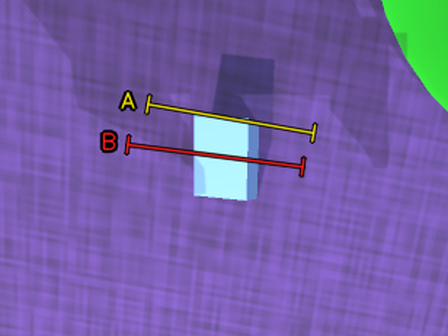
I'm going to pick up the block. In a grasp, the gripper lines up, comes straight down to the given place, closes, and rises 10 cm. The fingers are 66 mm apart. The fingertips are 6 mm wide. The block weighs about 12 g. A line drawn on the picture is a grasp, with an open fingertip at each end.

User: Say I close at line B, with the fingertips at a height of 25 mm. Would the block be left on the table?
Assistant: Yes.
